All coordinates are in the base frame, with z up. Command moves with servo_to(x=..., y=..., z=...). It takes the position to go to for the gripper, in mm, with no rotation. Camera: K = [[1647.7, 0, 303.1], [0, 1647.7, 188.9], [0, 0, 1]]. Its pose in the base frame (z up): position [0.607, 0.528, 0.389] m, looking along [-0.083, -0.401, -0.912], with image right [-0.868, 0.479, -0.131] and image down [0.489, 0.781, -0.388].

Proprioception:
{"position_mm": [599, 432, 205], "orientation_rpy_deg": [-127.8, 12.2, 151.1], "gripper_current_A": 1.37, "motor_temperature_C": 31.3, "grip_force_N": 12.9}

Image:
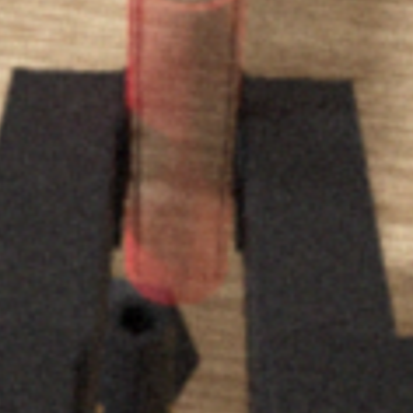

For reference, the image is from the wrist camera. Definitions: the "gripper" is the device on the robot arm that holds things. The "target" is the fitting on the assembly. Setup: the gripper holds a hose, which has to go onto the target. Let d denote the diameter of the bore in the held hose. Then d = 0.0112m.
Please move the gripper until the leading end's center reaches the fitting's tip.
servo_to(x=607, y=433, z=198)
